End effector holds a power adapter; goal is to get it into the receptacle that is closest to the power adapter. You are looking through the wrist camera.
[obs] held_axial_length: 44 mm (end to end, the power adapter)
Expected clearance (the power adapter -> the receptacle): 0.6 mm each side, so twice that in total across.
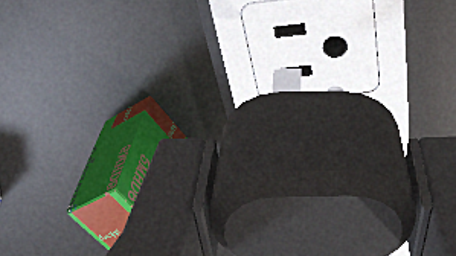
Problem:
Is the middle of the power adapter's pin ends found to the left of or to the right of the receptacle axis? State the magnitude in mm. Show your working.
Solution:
Leading end at (310, 93), receptacle at (312, 49)
Gap along the axis ≈ 19.0 mm
Pushed straight in, it lands at (310, 52)
Its miss has a component of 2.5 px to the left
Scale that way ≈ 3.8 px/mm
Offset = 2.5 / 3.8 = 0.7 mm
=> Left, 0.7 mm
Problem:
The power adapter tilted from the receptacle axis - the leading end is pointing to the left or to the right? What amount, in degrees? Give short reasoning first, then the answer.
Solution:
Leading end at (310, 93)
30 mm back along its center line: (312, 180)
If it were straight, that would be at (309, 181)
The difference has a component of 2.1 px to the right
At about 5.16 px/mm, that's 2.1 / 5.16 = 0.4 mm
Its rear end leans asin(0.4 / 30) = 1° that way, so its leading end points to the left
=> Left, 1°
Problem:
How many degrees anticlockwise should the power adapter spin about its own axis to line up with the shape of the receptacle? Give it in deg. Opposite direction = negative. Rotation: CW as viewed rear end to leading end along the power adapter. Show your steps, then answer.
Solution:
Across its leading end, its midline runs from (275, 93) to (344, 92)
Matched to the receptacle, that would run from (275, 97) to (344, 89)
So it's rolled about 7° clockwise
=> +7
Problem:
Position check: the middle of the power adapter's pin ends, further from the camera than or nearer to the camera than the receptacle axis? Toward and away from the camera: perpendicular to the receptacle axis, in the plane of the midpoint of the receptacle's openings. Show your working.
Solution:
Leading end at (310, 93), receptacle at (312, 49)
Gap along the axis ≈ 19.0 mm
Pushed straight in, it lands at (310, 52)
Its miss has a component of 3.2 px further from the camera
Scale that way ≈ 3.27 px/mm
Offset = 3.2 / 3.27 = 1.0 mm
=> Further
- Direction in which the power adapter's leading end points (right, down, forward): [-0.03, -0.61, 0.79]
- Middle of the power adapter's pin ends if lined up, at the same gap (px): (312, 89)
